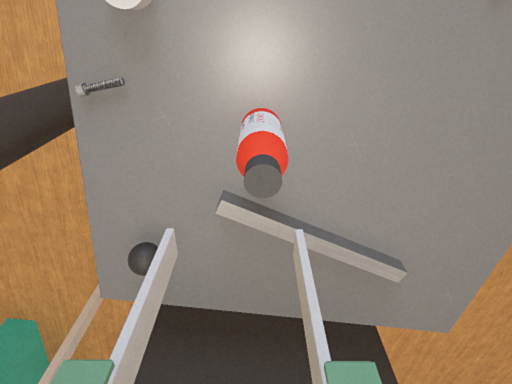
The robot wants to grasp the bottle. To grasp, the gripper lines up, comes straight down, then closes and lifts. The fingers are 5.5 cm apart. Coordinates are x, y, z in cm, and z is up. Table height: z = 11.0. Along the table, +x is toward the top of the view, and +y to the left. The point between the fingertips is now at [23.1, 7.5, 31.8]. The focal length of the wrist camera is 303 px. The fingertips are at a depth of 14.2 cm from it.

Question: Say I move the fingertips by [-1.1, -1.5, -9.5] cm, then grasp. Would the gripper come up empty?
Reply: No

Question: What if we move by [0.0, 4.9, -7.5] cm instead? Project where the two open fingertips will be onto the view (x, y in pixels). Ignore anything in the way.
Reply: [130, 171] and [210, 171]

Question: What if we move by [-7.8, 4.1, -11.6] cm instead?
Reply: [172, 228] and [231, 228]

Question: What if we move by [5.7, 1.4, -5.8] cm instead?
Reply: [161, 91] and [262, 91]

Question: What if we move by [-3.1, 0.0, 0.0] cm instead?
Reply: [184, 287] and [290, 288]

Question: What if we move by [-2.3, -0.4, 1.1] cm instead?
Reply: [184, 293] and [300, 294]

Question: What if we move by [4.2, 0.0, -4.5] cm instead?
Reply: [185, 123] and [289, 124]

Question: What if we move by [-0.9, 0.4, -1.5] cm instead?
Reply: [177, 237] and [282, 238]
